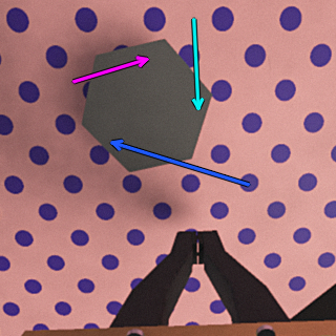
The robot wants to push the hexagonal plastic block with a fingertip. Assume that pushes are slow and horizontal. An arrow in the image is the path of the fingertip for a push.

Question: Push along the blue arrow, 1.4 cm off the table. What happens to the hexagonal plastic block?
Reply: It slides, and turns clockwise by about 50° (seen from above).

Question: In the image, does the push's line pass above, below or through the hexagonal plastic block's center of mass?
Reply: Below it

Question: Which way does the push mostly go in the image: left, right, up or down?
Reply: left

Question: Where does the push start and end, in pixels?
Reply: From (248, 184) to (112, 142)
